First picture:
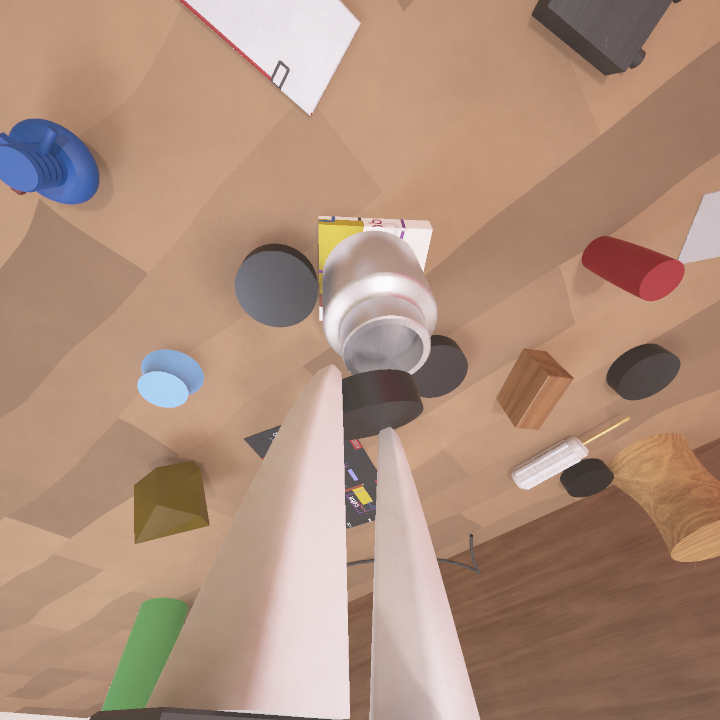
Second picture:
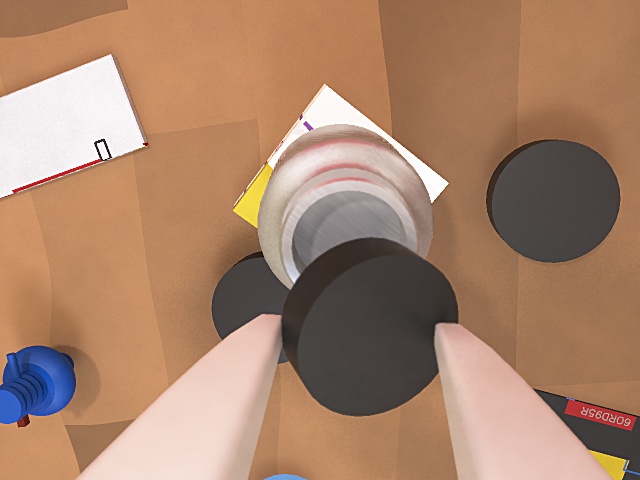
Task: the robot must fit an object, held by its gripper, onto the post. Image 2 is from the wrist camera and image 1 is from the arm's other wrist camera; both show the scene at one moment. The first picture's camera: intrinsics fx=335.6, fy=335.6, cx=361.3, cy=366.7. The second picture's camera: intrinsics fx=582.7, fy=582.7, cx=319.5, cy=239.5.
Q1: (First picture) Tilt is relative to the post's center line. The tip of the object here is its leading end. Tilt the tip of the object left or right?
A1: Right
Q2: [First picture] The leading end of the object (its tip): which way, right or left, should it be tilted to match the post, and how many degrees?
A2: Right, 6°
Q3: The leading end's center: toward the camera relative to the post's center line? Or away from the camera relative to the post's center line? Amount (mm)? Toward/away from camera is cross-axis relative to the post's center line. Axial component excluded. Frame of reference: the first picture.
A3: away, 8.2 mm
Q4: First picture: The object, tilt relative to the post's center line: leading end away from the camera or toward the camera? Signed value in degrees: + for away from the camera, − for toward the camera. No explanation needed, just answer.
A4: -20
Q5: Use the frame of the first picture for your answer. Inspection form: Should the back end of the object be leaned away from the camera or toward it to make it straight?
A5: The back end should be leaned 20° toward the camera.
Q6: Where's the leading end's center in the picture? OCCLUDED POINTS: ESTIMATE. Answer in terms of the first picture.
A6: [364, 393]
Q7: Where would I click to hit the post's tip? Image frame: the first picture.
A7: [386, 353]
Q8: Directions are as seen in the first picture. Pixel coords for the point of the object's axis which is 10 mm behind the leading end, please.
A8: [369, 414]
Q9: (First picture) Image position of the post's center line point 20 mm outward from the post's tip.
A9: [393, 386]
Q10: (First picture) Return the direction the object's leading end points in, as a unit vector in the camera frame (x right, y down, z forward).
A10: [-0.23, -0.87, 0.43]
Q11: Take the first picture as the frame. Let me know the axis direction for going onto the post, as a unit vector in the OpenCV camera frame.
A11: [-0.09, -0.70, 0.71]
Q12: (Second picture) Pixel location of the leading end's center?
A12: [359, 315]
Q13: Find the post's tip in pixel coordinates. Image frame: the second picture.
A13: [349, 247]
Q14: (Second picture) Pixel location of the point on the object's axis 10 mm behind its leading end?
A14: [375, 332]
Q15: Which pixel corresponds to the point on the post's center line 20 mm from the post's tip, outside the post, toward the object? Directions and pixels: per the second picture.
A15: [353, 270]
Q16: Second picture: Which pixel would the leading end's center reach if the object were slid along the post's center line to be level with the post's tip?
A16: [355, 295]
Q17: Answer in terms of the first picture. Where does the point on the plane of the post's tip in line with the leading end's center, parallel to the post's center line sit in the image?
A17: [361, 370]
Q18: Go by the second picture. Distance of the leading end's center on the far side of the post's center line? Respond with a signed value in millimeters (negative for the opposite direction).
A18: 15.1
